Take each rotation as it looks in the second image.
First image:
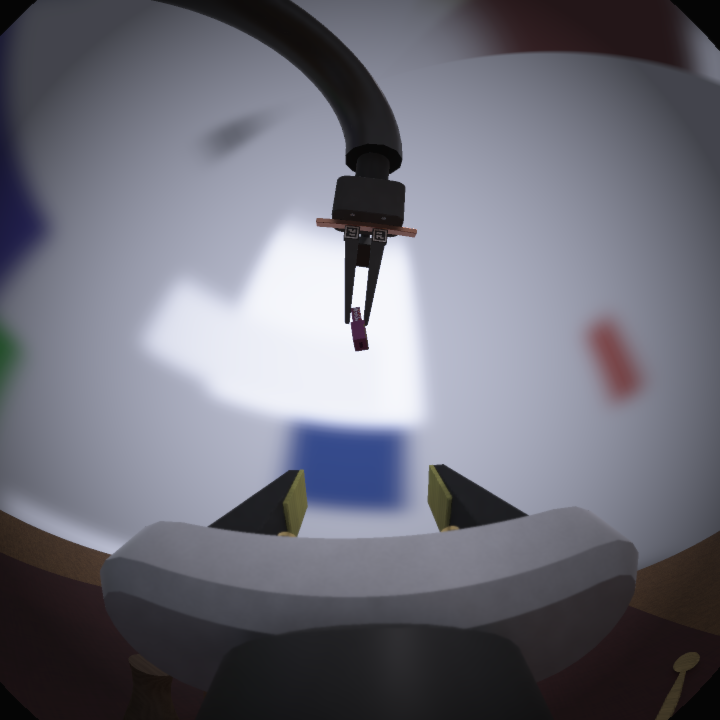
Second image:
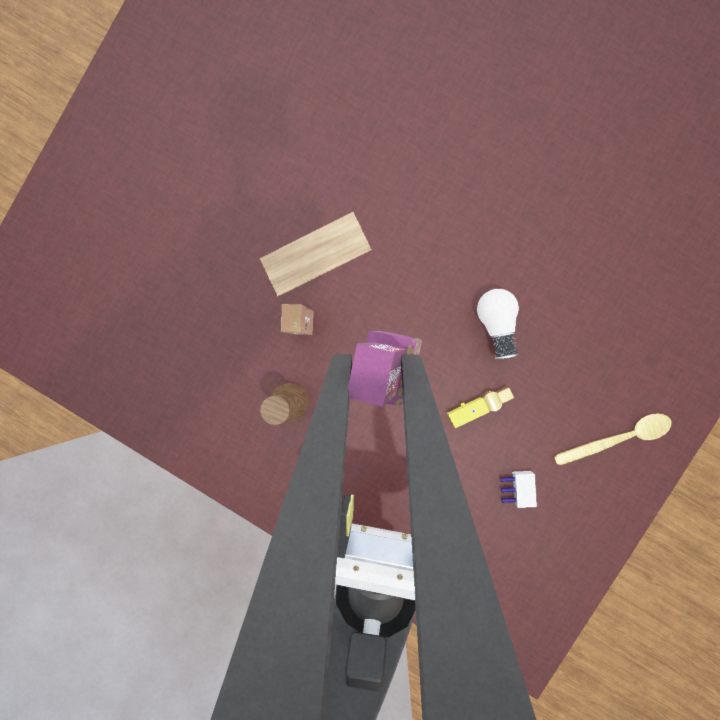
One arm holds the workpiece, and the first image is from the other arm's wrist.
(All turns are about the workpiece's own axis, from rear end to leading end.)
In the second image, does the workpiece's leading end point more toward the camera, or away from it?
away
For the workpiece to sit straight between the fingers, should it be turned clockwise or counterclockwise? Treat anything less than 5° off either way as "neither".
counterclockwise
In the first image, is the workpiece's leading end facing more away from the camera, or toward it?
toward
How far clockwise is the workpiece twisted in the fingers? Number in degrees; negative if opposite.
+11.6
